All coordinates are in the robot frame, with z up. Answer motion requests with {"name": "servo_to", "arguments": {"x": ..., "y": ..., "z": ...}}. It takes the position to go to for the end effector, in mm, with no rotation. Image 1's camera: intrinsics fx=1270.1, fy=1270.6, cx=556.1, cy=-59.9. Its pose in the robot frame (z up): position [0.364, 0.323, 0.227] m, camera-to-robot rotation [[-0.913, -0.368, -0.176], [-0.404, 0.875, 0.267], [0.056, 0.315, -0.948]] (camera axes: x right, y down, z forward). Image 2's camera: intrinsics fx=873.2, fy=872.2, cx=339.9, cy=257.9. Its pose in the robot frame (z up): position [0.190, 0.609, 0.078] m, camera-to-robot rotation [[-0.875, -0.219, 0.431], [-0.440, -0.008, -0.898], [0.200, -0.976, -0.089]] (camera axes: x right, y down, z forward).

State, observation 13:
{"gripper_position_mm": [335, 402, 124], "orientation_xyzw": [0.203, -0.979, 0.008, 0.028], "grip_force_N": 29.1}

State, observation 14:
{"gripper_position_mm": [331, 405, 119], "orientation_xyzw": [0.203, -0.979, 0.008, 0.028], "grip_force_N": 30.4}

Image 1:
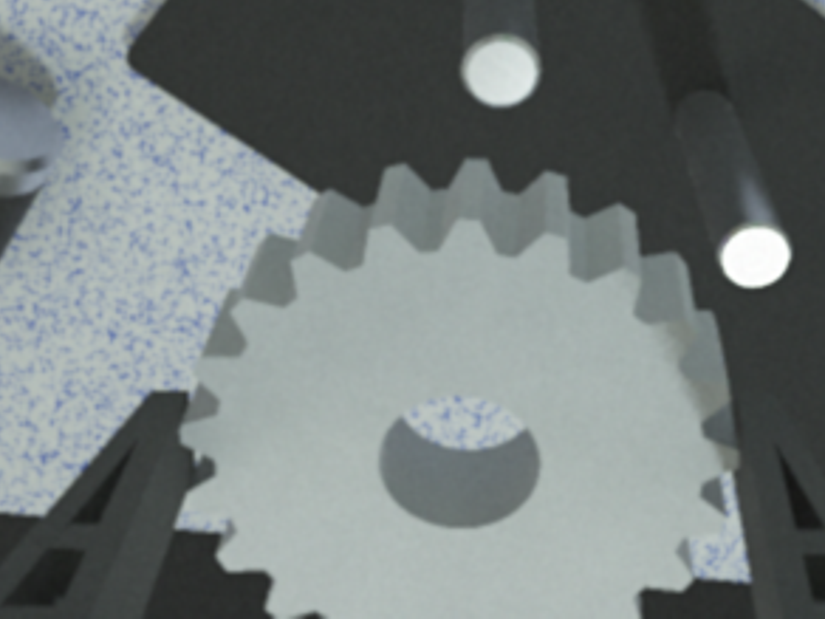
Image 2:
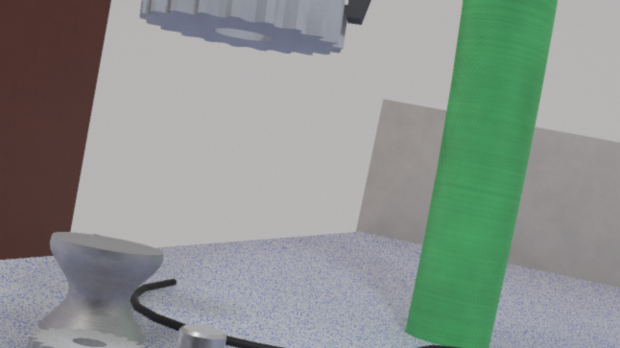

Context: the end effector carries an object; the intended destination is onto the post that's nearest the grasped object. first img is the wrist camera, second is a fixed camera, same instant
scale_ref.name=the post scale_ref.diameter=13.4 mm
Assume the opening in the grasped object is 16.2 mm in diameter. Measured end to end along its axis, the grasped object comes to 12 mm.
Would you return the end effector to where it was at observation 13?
{"name": "servo_to", "arguments": {"x": 335, "y": 402, "z": 124}}
